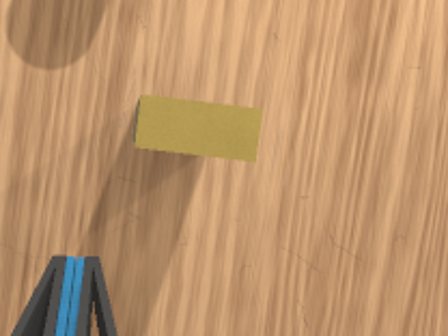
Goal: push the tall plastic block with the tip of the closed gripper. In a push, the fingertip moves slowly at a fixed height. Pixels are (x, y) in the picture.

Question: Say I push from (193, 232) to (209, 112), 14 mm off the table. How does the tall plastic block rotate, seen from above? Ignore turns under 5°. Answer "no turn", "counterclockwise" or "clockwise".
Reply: counterclockwise
